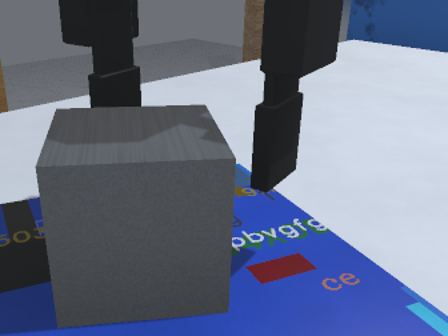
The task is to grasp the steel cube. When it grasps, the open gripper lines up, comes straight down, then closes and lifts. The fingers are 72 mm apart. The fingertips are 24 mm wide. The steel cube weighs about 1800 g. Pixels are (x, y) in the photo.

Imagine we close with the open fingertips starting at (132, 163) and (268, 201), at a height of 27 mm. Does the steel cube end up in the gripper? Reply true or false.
false
